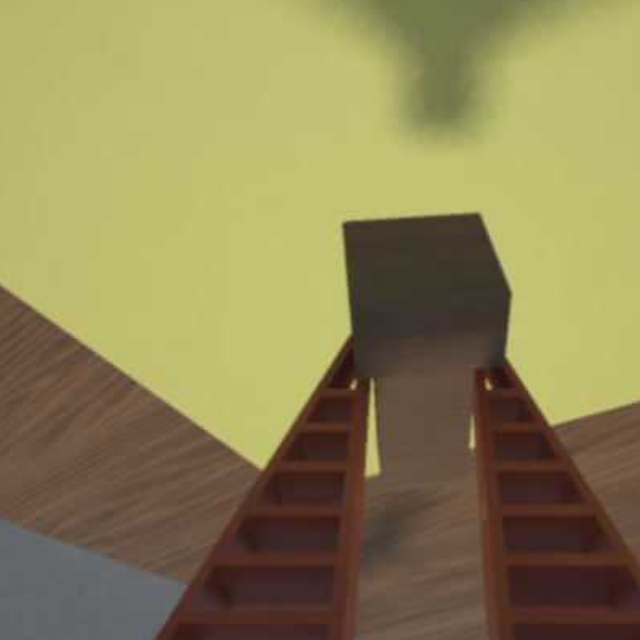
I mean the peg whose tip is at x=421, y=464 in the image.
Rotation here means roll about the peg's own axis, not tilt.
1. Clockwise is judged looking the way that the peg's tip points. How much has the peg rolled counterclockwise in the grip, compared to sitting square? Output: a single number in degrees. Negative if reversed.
7.5
